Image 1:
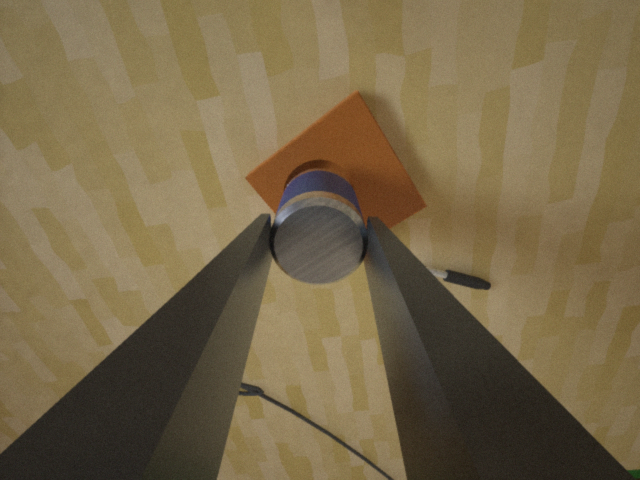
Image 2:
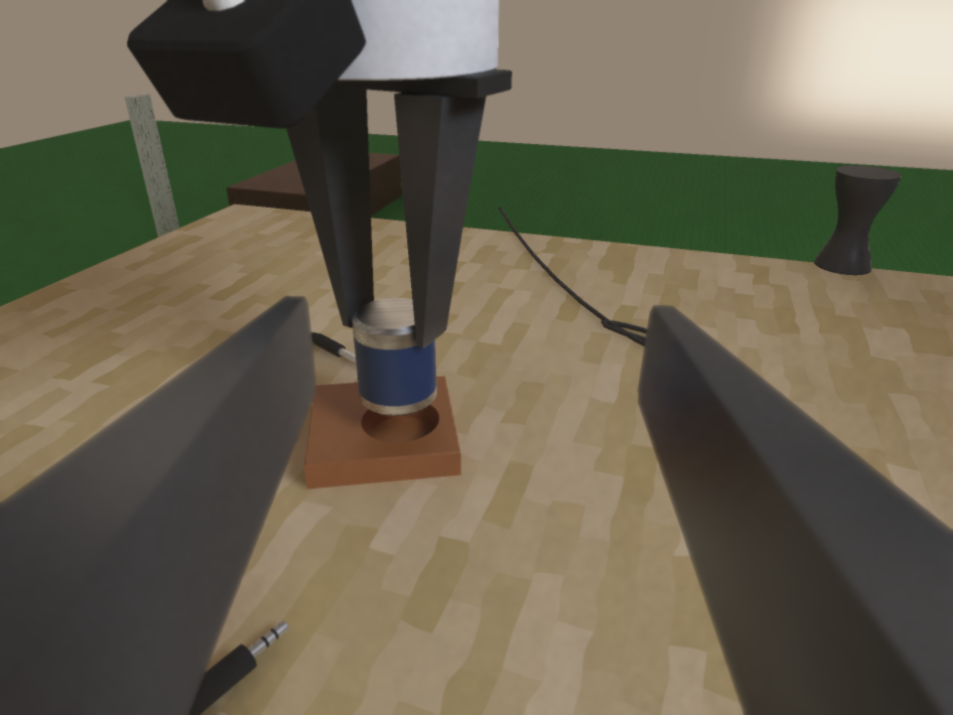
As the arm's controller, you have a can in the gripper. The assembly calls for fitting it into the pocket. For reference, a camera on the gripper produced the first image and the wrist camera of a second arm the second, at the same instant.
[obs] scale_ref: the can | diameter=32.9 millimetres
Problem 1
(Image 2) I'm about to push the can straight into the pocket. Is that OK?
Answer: Yes. It's lined up and straight, so guide it straight in.
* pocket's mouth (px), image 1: (319, 195)
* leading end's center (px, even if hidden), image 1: (319, 204)
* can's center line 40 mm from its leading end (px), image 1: (318, 247)
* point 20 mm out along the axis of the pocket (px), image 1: (318, 211)
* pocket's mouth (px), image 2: (400, 419)
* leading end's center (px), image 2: (398, 397)
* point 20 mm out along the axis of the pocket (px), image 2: (397, 379)
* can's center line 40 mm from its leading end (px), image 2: (393, 312)
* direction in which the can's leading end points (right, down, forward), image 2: [0.00, 0.87, 0.48]
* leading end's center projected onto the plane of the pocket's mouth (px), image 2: (400, 419)
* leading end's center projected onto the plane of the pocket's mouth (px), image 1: (319, 195)
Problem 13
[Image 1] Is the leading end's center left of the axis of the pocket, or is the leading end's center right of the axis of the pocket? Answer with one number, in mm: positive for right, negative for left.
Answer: 0
